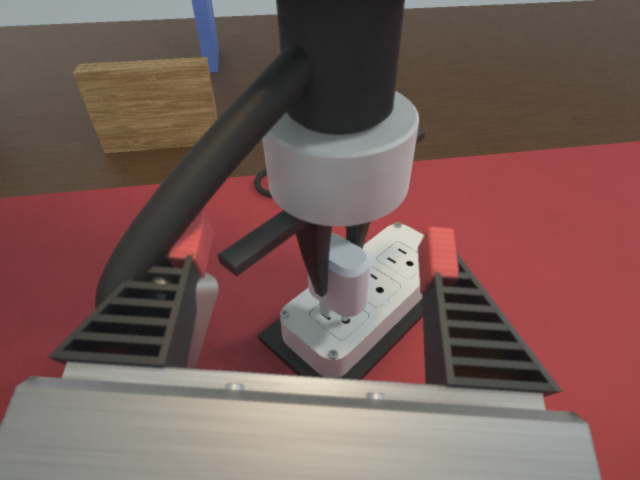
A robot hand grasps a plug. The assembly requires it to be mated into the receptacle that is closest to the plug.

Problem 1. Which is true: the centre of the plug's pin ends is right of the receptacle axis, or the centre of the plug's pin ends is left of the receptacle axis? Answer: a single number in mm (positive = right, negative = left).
-0.8
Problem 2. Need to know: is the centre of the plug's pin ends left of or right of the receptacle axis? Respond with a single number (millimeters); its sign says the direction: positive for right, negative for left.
-0.8
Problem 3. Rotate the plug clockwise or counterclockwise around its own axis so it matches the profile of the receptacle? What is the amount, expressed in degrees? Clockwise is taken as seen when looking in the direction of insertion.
Clockwise, 2 deg
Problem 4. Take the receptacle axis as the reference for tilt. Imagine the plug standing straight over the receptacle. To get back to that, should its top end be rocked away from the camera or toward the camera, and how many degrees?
Away from the camera, 2 degrees.
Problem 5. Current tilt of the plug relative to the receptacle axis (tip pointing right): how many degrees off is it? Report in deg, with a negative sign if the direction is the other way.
1
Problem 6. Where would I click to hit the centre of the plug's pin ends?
(337, 312)
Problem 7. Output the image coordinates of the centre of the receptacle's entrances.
(338, 314)
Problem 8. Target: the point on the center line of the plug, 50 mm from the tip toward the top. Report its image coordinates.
(338, 257)
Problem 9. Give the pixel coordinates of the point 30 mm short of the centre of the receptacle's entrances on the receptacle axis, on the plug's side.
(340, 282)
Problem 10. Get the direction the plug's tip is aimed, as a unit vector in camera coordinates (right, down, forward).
[0.02, 0.72, 0.70]
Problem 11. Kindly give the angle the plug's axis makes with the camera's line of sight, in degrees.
36 deg
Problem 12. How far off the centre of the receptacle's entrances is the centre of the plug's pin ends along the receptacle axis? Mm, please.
3.7 mm
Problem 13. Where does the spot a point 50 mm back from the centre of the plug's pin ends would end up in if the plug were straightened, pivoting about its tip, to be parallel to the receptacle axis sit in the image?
(340, 255)
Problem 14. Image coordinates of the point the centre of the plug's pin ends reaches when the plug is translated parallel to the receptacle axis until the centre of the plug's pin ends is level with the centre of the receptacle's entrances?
(337, 316)
